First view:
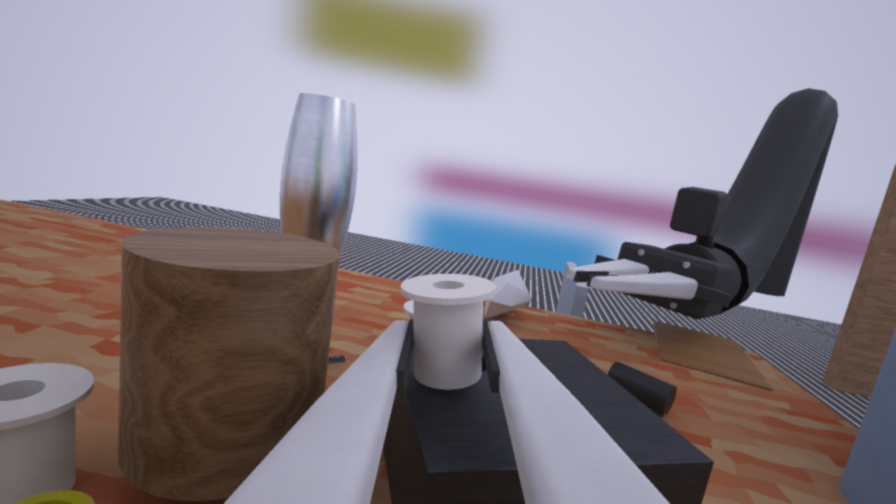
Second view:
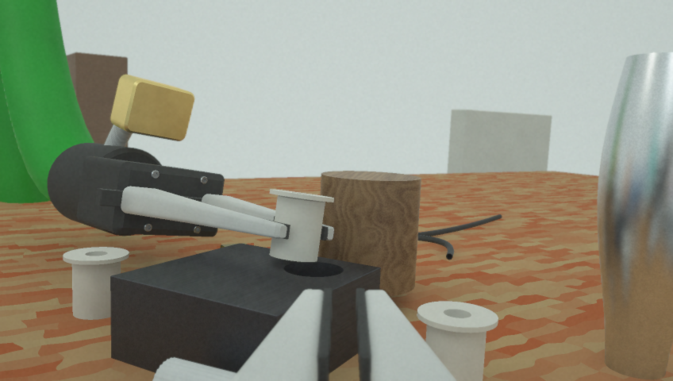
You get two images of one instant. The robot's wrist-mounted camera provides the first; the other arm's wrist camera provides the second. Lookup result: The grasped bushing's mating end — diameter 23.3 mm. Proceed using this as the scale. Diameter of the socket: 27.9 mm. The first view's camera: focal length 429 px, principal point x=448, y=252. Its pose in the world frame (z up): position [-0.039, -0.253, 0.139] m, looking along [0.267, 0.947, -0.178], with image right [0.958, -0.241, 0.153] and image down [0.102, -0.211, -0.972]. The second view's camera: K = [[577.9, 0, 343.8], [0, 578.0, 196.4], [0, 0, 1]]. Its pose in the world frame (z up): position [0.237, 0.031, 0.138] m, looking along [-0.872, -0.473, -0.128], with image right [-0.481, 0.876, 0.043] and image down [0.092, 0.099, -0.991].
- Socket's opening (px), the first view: x=453, y=358
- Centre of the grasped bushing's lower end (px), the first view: x=447, y=372
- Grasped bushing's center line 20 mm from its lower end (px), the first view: x=448, y=317
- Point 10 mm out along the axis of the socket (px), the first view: x=457, y=333
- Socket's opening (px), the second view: x=313, y=269
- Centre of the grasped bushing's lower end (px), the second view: x=293, y=257
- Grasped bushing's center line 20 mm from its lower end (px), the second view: x=299, y=217
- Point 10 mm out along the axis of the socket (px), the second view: x=314, y=247
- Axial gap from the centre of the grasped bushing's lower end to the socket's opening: 1.8 mm
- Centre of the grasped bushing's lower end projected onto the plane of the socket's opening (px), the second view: x=293, y=261
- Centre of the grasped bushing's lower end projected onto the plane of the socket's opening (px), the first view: x=446, y=377

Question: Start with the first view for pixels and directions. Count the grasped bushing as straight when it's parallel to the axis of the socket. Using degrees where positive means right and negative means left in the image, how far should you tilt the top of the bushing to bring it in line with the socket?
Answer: 8°

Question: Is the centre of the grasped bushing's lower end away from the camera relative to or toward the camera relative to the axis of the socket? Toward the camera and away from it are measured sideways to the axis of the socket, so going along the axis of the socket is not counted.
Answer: Toward

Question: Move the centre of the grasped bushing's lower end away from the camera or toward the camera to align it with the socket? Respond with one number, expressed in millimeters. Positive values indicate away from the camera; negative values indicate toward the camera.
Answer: 17.0

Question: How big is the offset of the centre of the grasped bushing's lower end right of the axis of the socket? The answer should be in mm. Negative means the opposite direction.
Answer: -1.1
